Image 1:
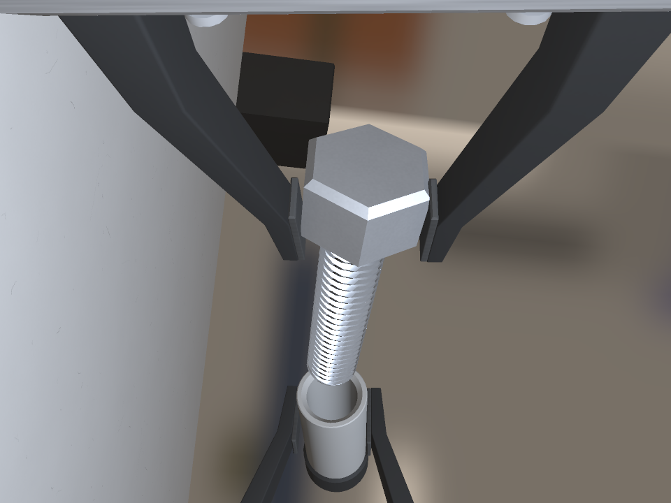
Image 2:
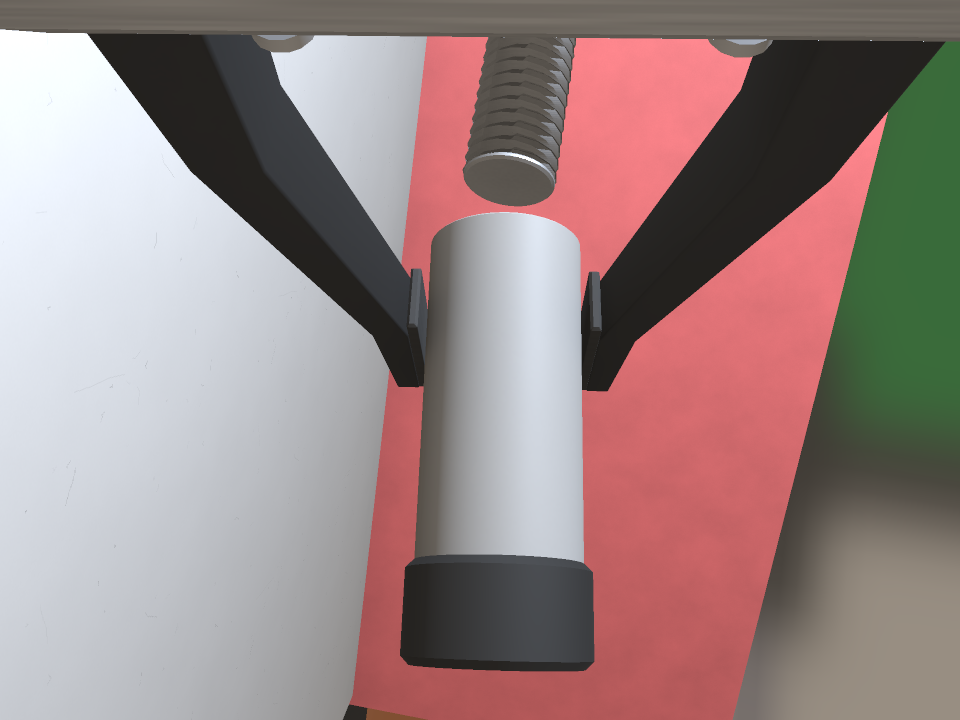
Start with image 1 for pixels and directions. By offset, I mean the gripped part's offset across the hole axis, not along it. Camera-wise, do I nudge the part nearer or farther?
nearer

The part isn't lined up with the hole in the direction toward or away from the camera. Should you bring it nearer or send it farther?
Nearer

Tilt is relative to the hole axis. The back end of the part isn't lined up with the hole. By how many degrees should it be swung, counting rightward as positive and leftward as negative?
-7°

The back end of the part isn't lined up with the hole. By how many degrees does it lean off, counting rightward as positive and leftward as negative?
+7°

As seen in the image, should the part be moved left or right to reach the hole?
Left
